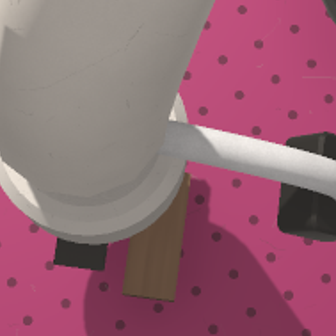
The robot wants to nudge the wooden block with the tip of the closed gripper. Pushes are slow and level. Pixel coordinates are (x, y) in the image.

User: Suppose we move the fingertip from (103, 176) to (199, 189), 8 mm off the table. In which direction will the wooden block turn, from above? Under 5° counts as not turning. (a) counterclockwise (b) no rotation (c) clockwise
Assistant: c

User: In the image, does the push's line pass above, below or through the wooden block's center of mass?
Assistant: Above it

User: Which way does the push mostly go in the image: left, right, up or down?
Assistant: right
